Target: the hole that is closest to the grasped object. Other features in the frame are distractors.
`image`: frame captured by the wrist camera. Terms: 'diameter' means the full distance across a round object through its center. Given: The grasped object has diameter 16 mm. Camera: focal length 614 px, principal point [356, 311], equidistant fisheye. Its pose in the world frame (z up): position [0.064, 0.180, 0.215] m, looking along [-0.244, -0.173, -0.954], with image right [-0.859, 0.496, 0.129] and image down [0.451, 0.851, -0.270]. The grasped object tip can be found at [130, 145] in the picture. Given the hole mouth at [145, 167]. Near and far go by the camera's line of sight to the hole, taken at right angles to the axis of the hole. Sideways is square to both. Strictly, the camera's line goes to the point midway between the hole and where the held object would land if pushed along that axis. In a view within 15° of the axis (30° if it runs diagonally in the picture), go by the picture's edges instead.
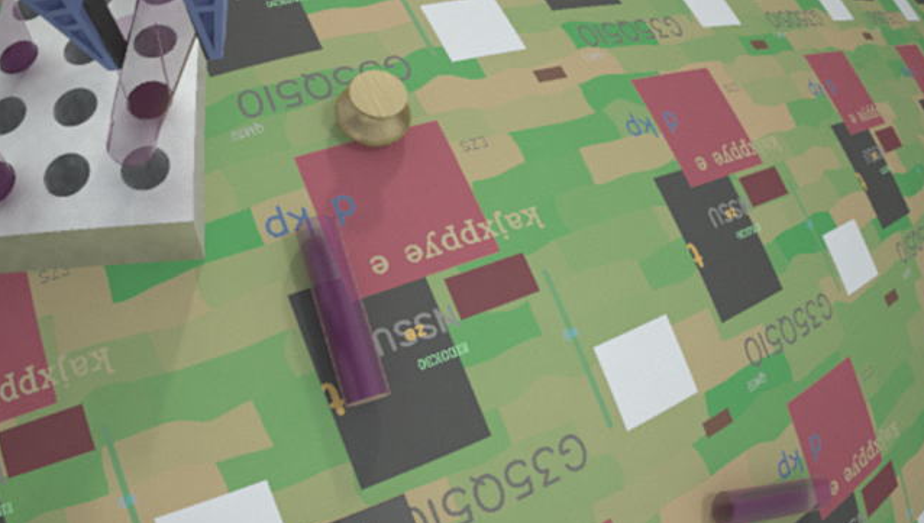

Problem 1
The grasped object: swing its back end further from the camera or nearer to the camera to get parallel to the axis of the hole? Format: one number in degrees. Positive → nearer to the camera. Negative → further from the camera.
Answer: -10
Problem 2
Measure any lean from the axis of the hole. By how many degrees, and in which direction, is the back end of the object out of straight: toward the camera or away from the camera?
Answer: 10°, toward the camera
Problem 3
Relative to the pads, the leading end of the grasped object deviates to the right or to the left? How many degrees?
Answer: Left, 28 degrees
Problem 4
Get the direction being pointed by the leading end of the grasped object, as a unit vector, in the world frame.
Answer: [0.27, -0.18, -0.95]
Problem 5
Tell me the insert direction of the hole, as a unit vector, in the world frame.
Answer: [0.00, 0.00, -1.00]
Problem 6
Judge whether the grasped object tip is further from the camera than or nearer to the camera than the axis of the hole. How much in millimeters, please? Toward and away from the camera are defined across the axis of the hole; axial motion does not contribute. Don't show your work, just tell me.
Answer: Further, 1.0 mm
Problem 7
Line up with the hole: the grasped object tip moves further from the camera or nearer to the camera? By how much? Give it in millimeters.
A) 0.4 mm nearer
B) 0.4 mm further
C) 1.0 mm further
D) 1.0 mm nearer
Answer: D
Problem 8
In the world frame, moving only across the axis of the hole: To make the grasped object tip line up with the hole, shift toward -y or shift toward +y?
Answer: +y
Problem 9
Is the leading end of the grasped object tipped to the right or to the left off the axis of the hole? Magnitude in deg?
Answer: Left, 16 degrees
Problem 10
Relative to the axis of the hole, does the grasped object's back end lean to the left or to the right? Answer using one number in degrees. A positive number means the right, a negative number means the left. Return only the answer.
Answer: +16
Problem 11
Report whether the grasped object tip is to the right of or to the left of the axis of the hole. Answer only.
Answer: Left
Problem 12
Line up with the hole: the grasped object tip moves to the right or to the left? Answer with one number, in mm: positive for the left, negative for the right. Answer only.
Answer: -1.9
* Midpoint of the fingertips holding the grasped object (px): [165, 52]
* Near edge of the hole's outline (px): [153, 188]
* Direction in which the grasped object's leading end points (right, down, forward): [-0.44, 0.22, 0.87]
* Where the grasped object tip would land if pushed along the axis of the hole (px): [139, 167]
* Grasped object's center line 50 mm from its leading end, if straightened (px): [93, 43]
